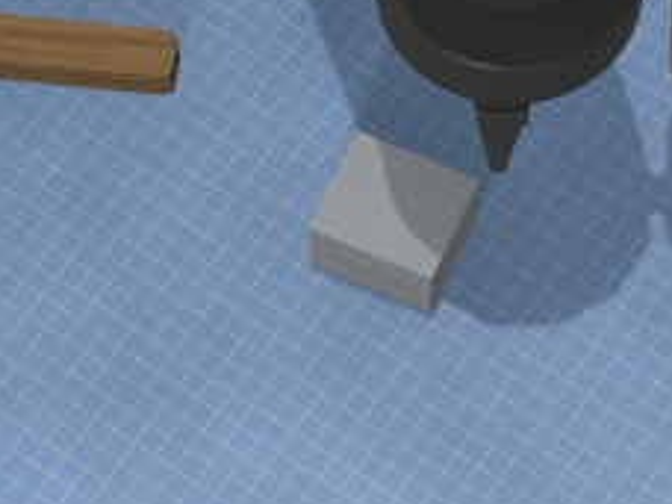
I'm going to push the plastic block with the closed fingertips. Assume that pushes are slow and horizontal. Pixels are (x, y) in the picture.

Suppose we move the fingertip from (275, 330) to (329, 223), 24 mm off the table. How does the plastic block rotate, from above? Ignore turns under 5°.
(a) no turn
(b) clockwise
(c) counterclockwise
b
